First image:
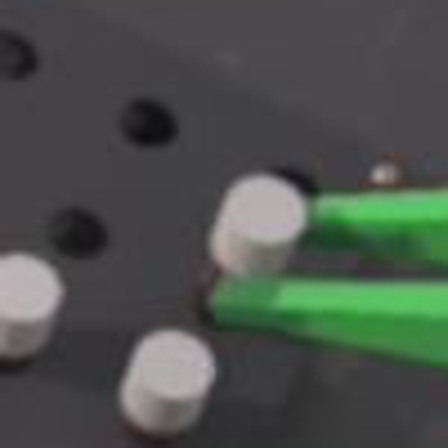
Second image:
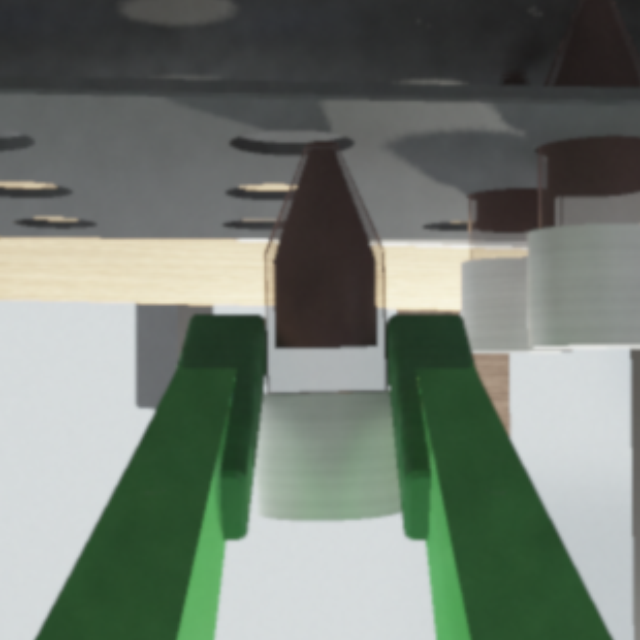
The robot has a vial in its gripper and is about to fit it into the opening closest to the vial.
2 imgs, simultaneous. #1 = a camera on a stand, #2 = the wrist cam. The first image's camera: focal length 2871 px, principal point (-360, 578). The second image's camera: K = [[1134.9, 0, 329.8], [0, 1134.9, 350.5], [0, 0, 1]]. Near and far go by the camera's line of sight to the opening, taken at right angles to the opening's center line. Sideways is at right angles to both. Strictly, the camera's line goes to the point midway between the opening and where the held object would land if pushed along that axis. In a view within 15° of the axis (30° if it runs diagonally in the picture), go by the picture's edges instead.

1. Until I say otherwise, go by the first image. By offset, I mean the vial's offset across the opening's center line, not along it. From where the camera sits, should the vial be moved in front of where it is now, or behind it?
behind
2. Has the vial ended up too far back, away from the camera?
No
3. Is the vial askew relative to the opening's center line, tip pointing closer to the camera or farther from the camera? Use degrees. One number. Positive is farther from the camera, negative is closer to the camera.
0.9
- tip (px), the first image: (223, 318)
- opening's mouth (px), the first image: (223, 305)
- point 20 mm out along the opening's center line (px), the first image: (243, 253)
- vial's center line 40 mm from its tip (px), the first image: (263, 214)
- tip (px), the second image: (321, 143)
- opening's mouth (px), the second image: (292, 143)
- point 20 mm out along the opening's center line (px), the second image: (293, 318)
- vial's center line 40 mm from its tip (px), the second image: (330, 496)
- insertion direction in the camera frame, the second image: [-0.01, -1.00, 0.02]
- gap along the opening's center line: 0 mm
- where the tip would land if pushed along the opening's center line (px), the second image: (321, 141)
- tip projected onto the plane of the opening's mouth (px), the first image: (222, 318)
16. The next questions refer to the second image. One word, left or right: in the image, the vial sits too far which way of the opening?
right
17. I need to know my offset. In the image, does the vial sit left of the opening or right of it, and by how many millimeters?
Right of it, 3 mm
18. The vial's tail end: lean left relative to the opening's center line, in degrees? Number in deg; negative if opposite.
-0.9
